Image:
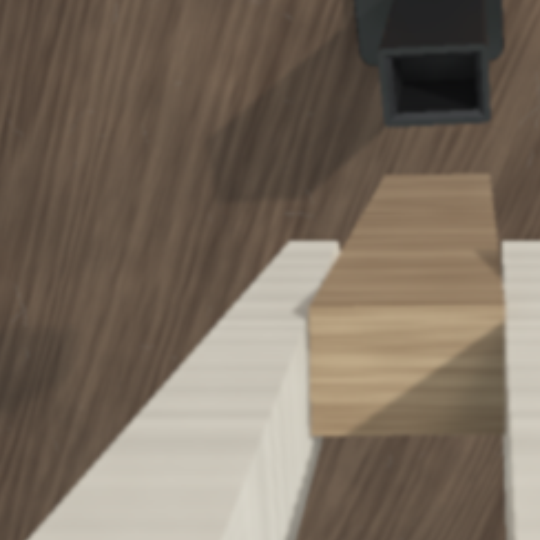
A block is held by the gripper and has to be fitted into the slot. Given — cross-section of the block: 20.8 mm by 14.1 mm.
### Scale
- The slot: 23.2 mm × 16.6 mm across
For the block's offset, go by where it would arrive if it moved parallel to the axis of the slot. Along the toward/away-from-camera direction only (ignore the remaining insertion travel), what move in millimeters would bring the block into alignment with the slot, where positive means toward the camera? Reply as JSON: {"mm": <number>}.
{"mm": -4}
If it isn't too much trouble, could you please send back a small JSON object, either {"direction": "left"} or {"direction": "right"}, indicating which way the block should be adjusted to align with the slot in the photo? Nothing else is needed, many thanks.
{"direction": "left"}
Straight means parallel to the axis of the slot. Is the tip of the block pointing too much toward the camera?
No
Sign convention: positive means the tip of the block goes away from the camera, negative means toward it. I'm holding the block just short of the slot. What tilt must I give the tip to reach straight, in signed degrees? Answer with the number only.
-18
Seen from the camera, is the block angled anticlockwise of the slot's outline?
No
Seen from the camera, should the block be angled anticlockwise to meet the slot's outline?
Yes
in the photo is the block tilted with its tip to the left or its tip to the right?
right
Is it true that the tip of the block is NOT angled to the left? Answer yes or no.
yes
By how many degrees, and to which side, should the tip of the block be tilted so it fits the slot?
2° to the left
